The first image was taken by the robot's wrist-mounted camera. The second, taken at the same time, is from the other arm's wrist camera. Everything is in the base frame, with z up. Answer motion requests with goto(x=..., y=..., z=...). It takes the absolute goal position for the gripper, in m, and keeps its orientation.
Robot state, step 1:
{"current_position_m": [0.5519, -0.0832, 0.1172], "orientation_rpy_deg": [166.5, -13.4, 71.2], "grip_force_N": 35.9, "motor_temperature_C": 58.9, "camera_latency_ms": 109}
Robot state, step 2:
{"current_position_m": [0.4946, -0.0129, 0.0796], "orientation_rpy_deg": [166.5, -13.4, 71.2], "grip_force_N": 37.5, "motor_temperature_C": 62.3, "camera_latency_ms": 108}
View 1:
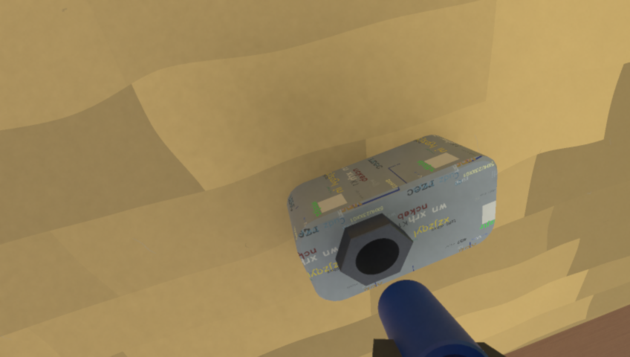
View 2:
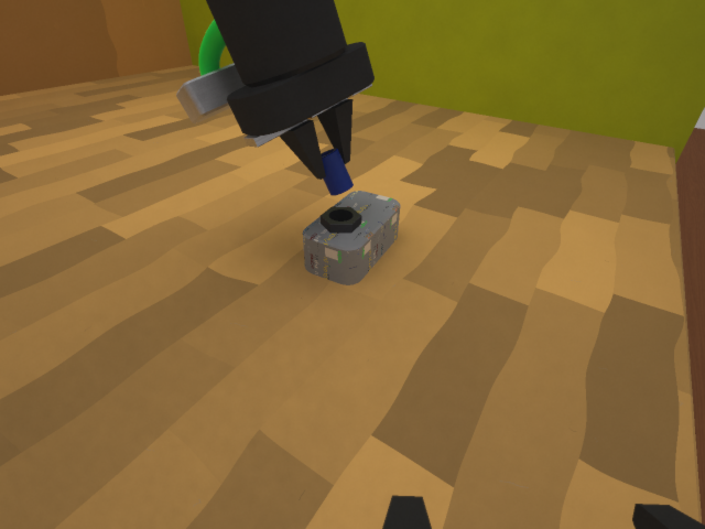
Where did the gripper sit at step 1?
[0.5519, -0.0832, 0.1172]

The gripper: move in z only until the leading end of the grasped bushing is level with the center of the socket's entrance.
goto(x=0.4946, y=-0.0129, z=0.0569)

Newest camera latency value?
108 ms
